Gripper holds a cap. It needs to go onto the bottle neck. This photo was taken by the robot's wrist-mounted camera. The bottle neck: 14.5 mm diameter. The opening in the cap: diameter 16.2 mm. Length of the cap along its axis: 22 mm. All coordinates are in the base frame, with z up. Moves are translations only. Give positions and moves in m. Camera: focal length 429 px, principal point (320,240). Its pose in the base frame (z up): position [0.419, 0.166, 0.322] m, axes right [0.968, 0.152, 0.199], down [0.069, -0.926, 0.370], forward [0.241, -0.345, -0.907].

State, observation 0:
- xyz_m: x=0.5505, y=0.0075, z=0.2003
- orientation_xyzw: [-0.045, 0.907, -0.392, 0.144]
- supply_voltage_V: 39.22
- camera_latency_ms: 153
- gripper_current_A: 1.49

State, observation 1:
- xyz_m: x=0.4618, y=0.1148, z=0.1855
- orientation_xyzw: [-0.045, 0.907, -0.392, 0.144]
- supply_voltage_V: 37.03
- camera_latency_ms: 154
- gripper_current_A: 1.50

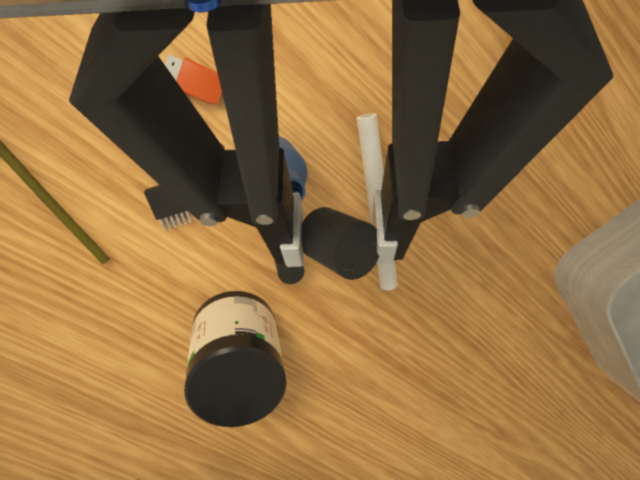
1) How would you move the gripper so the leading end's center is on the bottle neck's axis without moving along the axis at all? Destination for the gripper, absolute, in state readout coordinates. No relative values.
x=0.4611, y=0.1110, z=0.1855
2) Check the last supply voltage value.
37.03 V
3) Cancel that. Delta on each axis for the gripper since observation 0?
x=-0.0887, y=0.1073, z=-0.0148
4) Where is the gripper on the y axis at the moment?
0.1148 m
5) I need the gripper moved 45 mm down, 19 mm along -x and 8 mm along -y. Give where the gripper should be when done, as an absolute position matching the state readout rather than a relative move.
x=0.4428, y=0.1068, z=0.1405
